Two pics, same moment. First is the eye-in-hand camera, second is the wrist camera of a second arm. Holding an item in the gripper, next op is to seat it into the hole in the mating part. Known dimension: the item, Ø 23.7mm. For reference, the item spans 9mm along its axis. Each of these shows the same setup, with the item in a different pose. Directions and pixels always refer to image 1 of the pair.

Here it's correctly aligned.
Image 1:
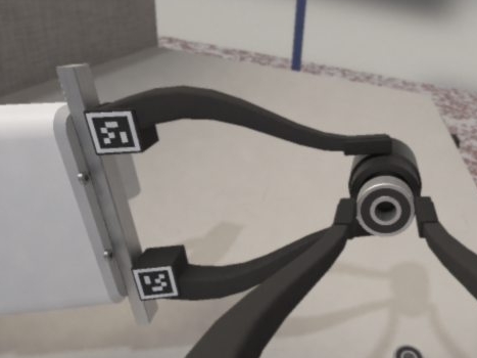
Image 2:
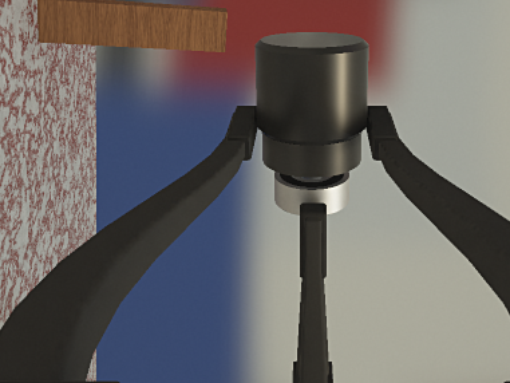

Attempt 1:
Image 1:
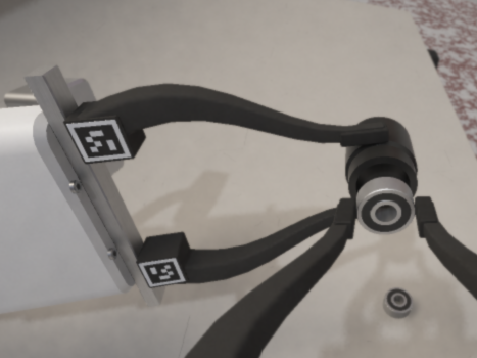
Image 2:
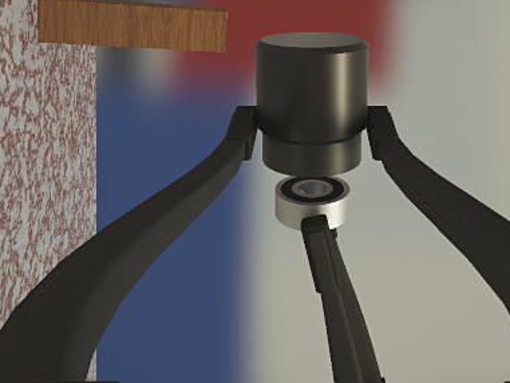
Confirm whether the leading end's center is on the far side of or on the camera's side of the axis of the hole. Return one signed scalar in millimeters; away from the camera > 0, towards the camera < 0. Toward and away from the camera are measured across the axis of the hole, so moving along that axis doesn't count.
-0.2
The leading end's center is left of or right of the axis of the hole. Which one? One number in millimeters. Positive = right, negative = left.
0.0
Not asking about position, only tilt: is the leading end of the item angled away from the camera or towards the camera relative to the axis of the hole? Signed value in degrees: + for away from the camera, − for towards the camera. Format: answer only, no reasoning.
0
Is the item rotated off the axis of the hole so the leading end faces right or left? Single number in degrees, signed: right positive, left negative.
0
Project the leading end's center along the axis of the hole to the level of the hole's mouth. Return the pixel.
x=383, y=186

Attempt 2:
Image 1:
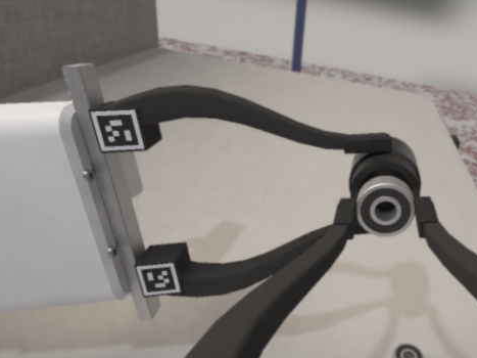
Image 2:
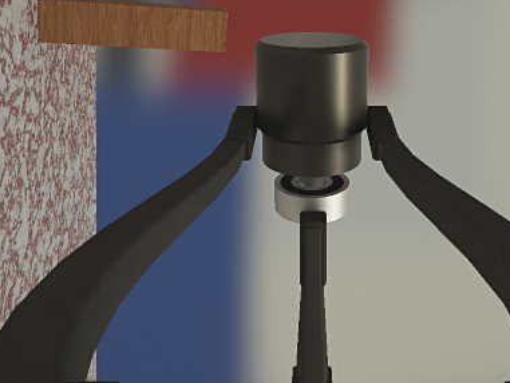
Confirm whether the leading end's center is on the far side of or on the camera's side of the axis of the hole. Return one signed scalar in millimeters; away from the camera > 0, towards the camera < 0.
0.0
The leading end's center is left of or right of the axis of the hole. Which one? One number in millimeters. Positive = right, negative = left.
0.0
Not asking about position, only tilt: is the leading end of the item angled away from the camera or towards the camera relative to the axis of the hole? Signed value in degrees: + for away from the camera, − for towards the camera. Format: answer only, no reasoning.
0
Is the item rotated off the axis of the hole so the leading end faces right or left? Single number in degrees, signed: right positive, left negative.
0
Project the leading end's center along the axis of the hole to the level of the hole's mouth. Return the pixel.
x=385, y=194

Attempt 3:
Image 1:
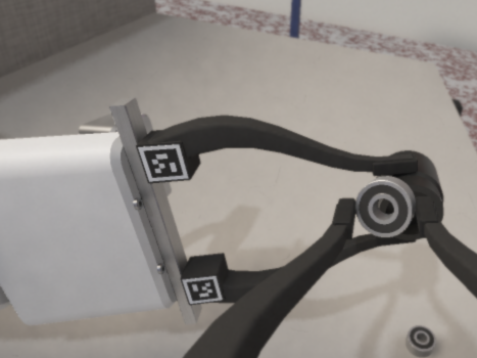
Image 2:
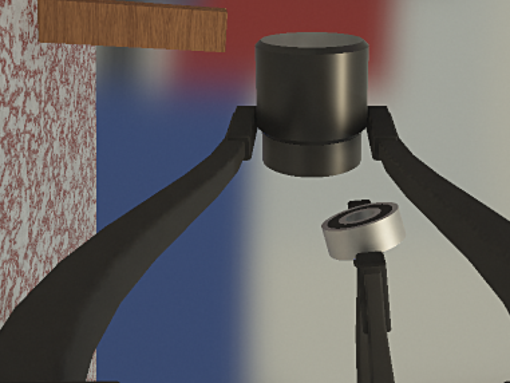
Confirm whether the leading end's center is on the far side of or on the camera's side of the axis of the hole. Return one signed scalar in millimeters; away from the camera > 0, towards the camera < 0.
-14.9
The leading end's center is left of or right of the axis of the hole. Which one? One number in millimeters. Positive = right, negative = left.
-9.9
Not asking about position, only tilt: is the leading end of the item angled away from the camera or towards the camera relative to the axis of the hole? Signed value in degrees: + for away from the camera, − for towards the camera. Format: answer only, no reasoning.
17
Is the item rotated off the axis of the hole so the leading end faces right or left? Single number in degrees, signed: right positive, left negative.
12
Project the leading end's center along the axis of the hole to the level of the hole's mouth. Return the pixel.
x=387, y=187

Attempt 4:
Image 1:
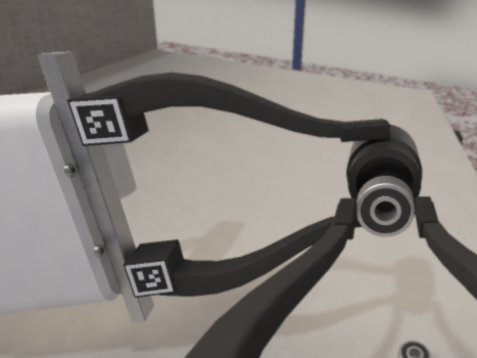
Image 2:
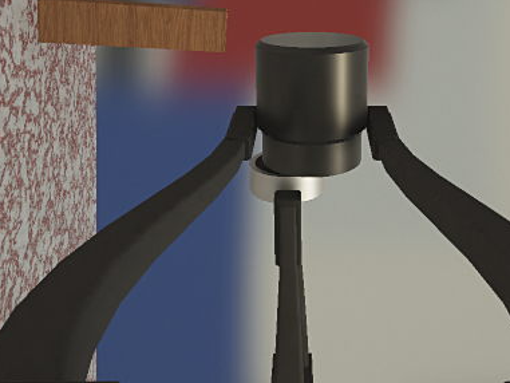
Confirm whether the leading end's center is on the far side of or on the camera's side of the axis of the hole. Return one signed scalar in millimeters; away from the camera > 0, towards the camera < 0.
7.7
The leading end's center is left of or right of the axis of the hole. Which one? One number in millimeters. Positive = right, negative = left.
0.2
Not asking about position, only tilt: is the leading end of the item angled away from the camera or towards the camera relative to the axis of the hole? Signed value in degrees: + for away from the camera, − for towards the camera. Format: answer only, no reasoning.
0
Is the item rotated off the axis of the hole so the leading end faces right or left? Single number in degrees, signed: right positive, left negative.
0
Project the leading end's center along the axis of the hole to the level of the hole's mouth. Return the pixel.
x=385, y=200

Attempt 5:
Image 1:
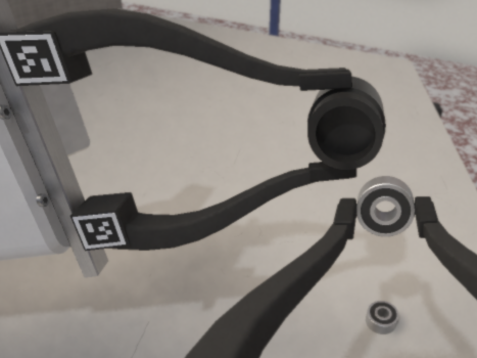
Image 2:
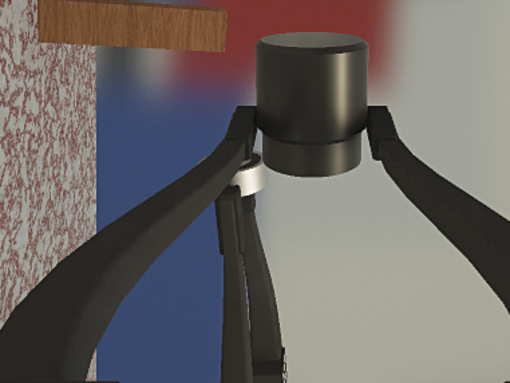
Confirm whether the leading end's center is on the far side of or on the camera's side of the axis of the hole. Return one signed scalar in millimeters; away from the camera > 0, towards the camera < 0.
27.1
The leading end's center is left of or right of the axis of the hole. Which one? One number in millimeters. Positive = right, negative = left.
16.1
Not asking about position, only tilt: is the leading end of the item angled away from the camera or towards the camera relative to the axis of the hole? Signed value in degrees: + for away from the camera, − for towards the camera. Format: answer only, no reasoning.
4
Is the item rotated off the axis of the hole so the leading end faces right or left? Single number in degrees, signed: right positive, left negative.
2
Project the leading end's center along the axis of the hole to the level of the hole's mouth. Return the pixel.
x=384, y=194
